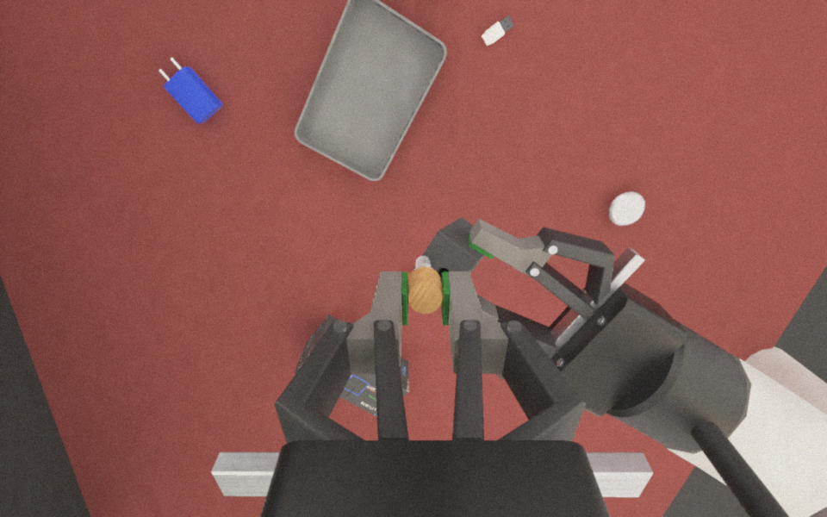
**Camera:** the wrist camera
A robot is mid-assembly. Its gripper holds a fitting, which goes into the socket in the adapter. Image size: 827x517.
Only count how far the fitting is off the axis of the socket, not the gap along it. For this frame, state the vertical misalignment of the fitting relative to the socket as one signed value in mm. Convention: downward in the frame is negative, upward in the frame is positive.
+6.3 mm
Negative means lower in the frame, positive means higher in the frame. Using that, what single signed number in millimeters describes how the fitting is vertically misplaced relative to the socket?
+6.3 mm
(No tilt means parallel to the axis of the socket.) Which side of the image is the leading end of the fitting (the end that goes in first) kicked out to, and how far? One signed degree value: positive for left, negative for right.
20°
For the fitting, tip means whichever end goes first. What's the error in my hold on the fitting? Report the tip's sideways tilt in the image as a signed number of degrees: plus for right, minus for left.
-20°
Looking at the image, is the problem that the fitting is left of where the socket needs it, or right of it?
It's left of it.
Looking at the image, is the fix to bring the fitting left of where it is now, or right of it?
The fix is to bring it right.
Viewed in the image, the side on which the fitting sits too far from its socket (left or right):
Left
